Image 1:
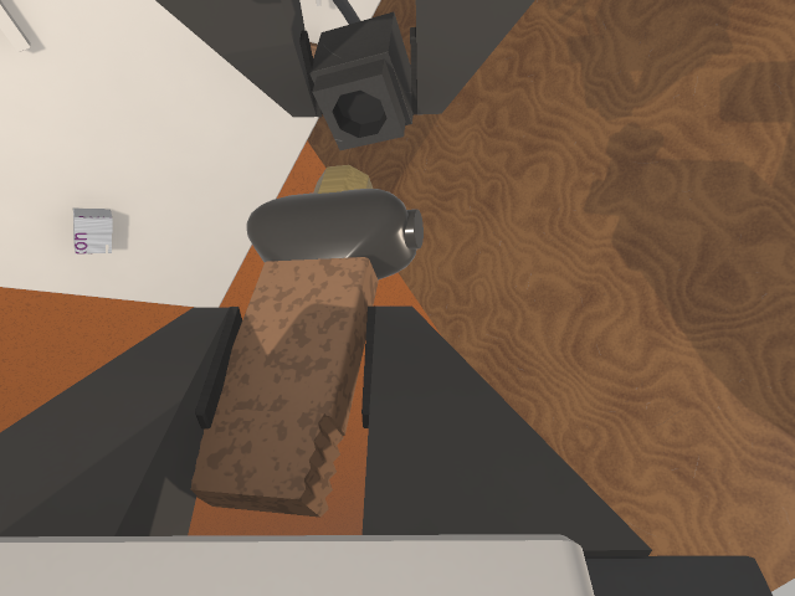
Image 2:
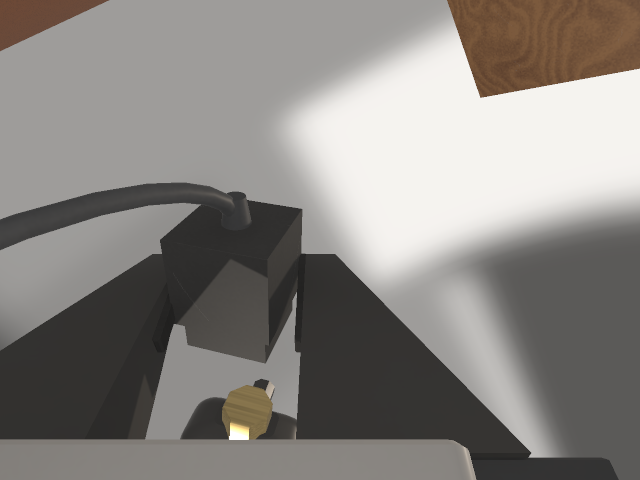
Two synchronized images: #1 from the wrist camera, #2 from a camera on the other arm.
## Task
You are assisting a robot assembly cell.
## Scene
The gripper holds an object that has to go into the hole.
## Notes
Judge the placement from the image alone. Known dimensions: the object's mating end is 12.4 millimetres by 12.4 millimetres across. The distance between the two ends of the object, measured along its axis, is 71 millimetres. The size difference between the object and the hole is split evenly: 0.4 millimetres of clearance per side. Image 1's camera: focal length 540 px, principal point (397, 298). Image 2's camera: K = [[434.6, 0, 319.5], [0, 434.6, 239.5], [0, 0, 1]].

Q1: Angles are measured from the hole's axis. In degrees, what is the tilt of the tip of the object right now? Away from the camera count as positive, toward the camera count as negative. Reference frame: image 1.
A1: -2.5°
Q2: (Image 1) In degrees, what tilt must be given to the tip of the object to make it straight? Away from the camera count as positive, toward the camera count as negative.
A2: +2.5°
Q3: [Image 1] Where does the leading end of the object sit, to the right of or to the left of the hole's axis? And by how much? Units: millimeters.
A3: 0.1 mm right
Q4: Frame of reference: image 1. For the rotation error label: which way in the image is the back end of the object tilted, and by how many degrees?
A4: Left, 4.4°
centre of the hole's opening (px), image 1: (359, 115)
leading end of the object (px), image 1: (346, 186)
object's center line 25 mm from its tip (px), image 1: (321, 271)
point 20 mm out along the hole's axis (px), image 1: (350, 165)
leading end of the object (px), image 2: (248, 404)
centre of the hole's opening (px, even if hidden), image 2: (242, 326)
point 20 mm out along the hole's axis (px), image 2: (246, 385)
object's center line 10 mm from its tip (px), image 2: (246, 427)
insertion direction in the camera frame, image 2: [0.04, -0.86, -0.51]
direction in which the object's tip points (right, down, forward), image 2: [0.13, -0.84, -0.53]
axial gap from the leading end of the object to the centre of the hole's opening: 27.4 mm
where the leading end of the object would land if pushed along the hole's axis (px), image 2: (243, 326)
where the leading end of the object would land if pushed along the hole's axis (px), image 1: (359, 114)
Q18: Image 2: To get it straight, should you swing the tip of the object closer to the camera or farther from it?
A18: farther
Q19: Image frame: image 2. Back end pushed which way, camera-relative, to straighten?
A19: Toward the camera.
